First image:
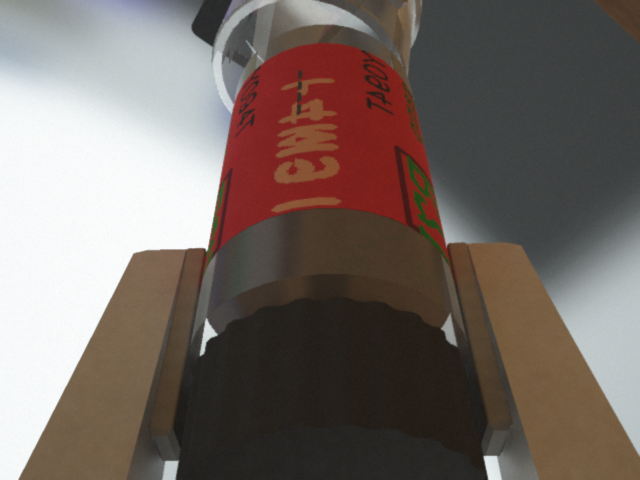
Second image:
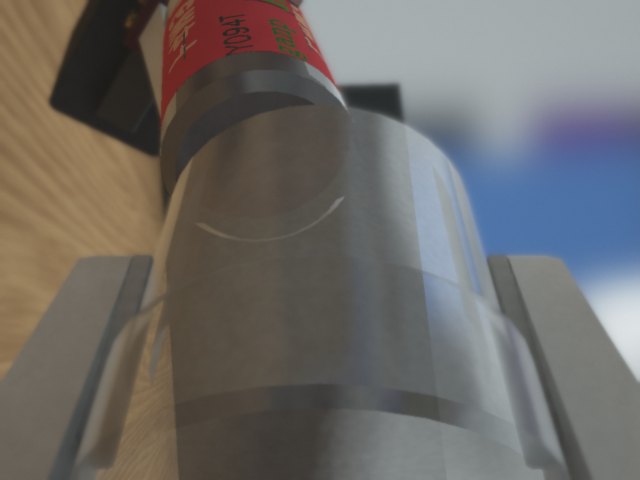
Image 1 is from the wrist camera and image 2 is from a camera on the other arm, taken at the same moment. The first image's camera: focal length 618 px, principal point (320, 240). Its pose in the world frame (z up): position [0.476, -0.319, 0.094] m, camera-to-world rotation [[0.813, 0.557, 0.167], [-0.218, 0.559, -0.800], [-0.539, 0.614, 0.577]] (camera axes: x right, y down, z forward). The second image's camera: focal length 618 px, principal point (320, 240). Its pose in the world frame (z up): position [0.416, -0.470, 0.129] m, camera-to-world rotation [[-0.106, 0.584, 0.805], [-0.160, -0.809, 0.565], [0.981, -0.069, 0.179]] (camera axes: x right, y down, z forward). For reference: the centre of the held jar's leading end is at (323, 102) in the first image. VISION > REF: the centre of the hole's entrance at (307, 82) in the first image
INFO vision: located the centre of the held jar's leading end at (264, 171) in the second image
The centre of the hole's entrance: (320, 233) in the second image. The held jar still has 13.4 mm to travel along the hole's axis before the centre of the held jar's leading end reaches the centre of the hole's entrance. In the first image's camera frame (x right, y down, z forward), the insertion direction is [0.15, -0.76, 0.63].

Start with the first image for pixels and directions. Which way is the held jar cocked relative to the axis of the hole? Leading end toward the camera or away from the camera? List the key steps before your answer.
Leading end at (323, 102)
50 mm back along its center line: (328, 355)
If it were straight, that would be at (259, 379)
The difference has a component of 31.8 px toward the camera
At about 4.42 px/mm, that's 31.8 / 4.42 = 7.2 mm
Its tail end leans asin(7.2 / 50) = 8° that way, so its leading end points away from the camera
Answer: away

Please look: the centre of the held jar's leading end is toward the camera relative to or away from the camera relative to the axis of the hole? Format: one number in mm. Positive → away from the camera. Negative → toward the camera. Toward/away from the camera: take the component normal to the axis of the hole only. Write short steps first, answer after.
The first image: leading end at (323, 102), hole at (307, 82)
The second image: leading end at (264, 171), hole at (320, 233)
Let g be the gap along the axis, d the offset away from the first image's camera, and s the offset to the right in the first image
s ≈ 3.6 mm
In the first image it looks 2.4 mm out along the axis: 0.6 g + 0.8 d - 0.02 s = 2.4
In the second image it looks 8.6 mm out along the axis: 0.67 g - 0.3 d - 0.68 s = 8.6
Solving: g = 13.4 mm, d = -6.9 mm
Answer: -6.9

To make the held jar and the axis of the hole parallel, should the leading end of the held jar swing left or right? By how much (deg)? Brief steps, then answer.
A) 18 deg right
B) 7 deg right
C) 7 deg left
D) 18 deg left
Leading end at (323, 102)
50 mm back along its center line: (328, 355)
If it were straight, that would be at (259, 379)
The difference has a component of 57.5 px right
At about 9.26 px/mm, that's 57.5 / 9.26 = 6.2 mm
Its tail end leans asin(6.2 / 50) = 7° that way, so its leading end points left
Answer: B

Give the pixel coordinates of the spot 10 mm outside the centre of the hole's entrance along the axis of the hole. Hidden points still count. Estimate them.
(298, 116)

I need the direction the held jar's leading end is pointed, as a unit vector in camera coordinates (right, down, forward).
[-0.01, -0.69, 0.73]

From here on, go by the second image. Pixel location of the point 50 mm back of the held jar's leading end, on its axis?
(236, 37)

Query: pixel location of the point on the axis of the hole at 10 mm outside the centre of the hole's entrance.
(320, 183)

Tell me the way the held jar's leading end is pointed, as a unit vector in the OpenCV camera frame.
[0.18, 0.62, -0.76]

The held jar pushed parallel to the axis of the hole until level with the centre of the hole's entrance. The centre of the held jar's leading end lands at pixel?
(257, 236)

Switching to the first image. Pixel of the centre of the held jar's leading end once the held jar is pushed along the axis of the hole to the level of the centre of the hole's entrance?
(334, 55)

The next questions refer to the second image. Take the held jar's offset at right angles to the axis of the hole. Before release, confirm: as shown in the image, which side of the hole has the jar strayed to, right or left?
Left

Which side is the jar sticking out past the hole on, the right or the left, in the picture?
left
